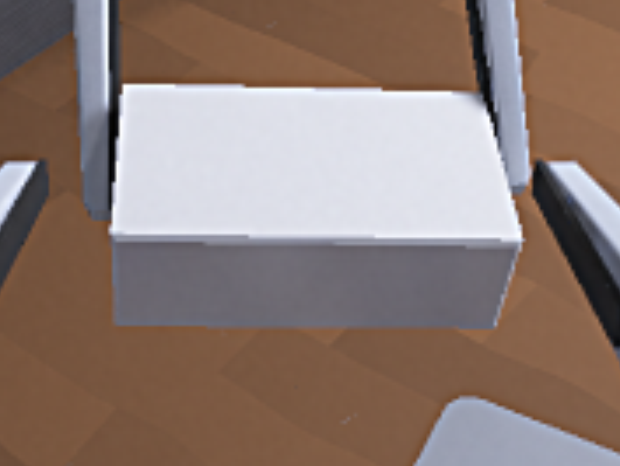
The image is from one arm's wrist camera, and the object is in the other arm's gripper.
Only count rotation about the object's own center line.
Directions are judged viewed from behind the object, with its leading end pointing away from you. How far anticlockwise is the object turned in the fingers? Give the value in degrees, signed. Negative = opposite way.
6

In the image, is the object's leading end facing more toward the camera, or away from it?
Toward
